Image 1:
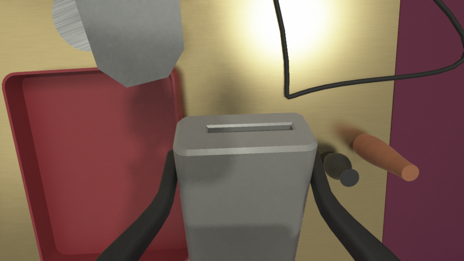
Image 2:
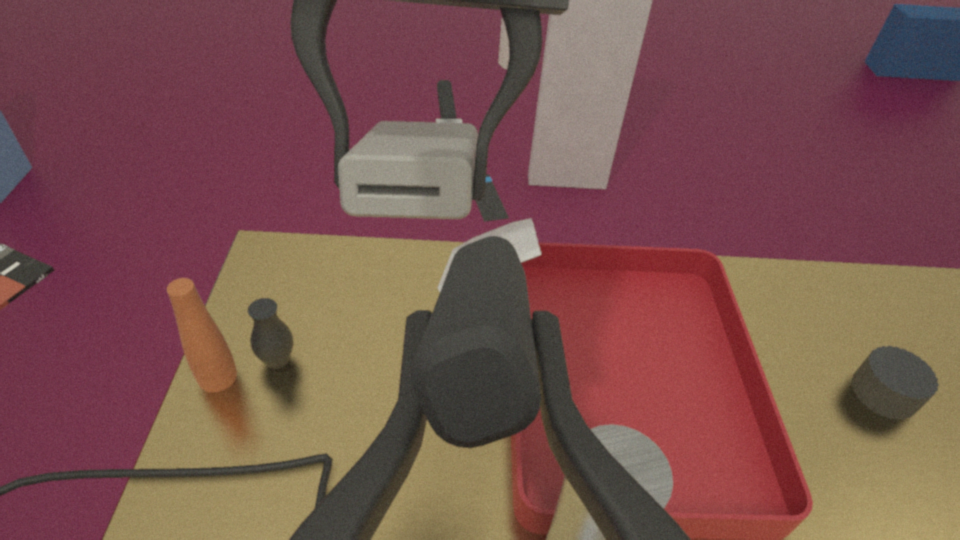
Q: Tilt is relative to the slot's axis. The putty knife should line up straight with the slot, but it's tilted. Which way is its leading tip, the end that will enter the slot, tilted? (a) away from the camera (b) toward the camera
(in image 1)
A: a
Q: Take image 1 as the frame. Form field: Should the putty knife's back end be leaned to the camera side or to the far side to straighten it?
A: The back end should be leaned 10° to the far side.
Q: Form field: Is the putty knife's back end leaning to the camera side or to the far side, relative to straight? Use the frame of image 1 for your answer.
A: The back end leans 10° to the camera side.
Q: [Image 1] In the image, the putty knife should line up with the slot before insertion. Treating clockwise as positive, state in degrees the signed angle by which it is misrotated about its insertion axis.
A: -24°
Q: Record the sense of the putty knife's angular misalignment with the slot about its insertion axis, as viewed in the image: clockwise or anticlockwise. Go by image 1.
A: anticlockwise
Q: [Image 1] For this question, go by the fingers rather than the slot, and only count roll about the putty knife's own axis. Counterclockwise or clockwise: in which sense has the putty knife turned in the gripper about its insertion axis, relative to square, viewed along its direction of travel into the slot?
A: Counterclockwise
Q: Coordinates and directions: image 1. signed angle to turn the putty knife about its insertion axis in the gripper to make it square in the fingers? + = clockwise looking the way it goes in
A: +23°
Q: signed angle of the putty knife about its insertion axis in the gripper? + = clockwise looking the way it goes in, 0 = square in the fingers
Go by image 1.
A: -23°
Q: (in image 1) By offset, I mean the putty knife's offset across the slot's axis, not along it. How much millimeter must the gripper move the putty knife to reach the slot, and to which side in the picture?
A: 28.9 mm to the right
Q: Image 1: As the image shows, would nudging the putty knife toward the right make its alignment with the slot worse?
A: No
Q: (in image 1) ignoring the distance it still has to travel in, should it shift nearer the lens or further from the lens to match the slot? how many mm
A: nearer the lens, 9.7 mm
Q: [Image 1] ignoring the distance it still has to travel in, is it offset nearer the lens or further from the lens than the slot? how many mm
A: further from the lens, 9.7 mm
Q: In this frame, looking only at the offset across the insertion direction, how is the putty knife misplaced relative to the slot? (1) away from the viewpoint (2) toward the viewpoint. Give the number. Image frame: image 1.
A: 1
